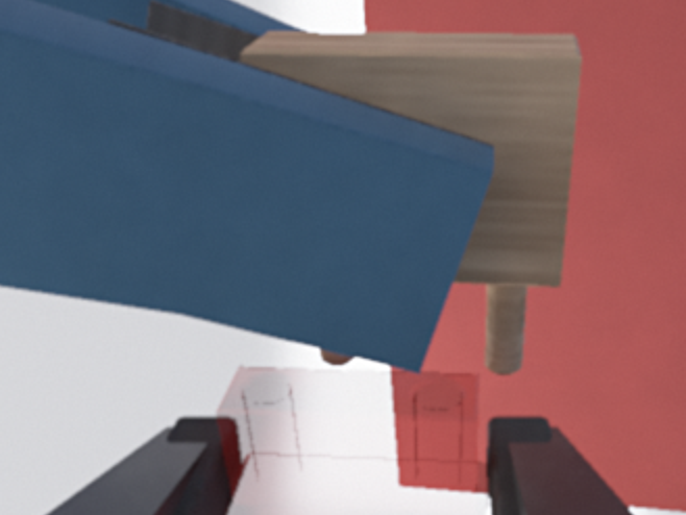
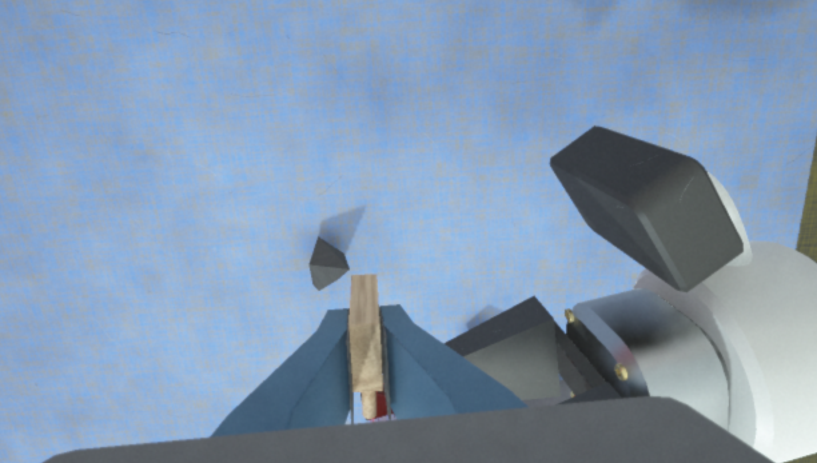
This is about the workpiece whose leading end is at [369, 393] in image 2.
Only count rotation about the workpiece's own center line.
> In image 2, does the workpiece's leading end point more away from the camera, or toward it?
Away

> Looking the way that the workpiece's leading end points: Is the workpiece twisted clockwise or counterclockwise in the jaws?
Clockwise

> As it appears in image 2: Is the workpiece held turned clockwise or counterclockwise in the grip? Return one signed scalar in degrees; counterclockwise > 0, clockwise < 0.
-2
